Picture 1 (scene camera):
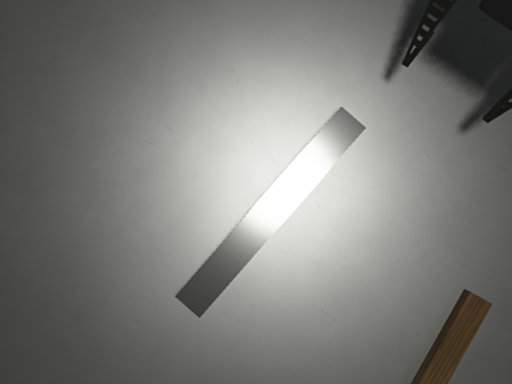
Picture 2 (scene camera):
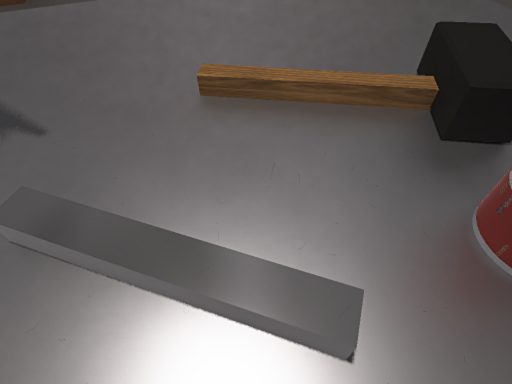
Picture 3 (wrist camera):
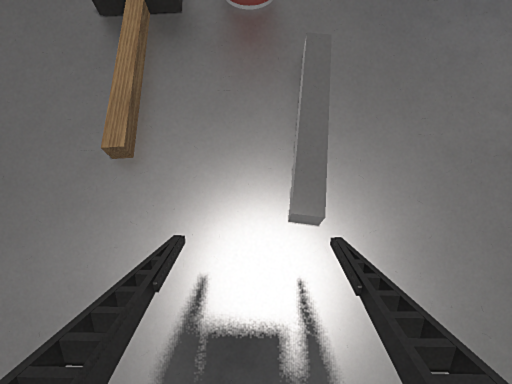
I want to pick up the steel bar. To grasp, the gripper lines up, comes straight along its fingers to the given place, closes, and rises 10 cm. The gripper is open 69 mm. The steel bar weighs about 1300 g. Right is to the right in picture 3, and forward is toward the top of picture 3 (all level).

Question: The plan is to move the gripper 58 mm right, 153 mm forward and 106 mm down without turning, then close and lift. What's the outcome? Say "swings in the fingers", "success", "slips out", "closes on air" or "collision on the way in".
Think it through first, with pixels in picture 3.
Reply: Open fingertips: (279, 117) and (344, 118)
Their height above the table: 10 mm
Way in: clear.
The fingers overlap it by 22 mm from their tips.
Width at the pads: 30 mm
Once gripped, the pads press on it about 5° from head-on.
Weight: about 1300 g
Center of mass: (312, 118)
The pads can hold that.
Answer: success

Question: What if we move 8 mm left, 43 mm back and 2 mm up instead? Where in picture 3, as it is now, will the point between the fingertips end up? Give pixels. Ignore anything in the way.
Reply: (237, 343)

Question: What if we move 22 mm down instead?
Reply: (257, 248)
